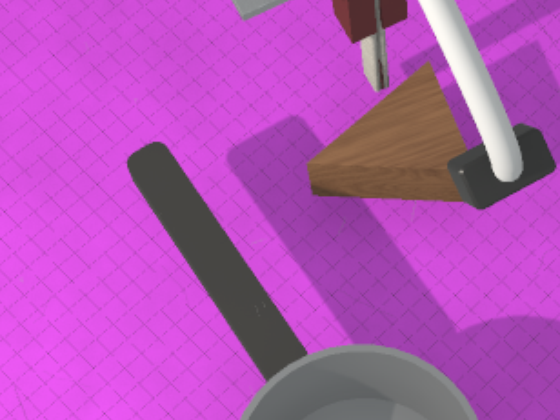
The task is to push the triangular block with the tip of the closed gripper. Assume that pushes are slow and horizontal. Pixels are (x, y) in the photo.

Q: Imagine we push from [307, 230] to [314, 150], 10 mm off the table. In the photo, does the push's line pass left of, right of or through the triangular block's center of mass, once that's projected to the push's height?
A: Left of it

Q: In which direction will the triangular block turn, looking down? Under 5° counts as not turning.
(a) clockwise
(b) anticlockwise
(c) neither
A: a
